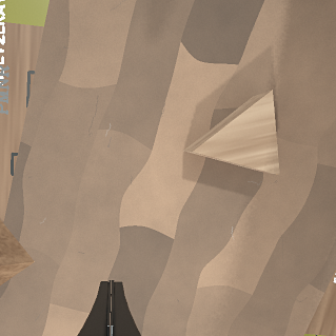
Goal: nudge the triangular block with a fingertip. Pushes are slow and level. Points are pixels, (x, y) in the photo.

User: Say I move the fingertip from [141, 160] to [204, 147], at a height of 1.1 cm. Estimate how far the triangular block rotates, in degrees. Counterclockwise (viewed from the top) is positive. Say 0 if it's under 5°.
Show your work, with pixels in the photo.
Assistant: In the photo, it goes mostly right.
The center of mass is at [239, 140].
The push's line passes through the center of mass.
Pushing right, through the center of mass, slides it with almost no turn.
Answer: 0
